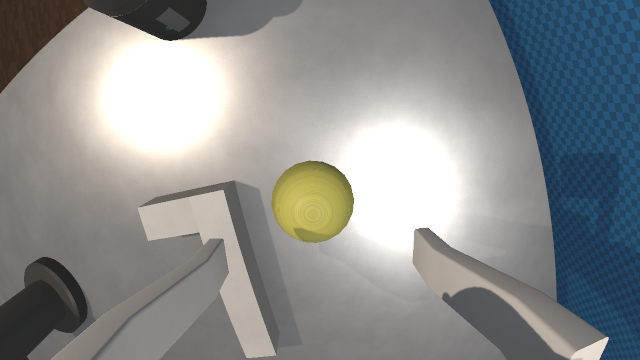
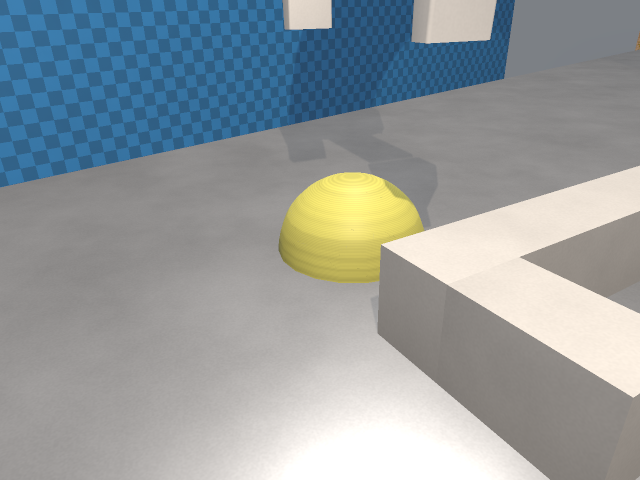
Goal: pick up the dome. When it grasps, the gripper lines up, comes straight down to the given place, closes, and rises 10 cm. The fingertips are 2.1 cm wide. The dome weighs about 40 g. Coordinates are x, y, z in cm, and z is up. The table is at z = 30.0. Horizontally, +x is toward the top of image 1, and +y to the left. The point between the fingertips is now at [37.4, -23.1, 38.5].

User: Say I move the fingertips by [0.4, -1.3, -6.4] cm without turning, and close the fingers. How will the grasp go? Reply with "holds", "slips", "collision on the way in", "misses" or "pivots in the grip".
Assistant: slips
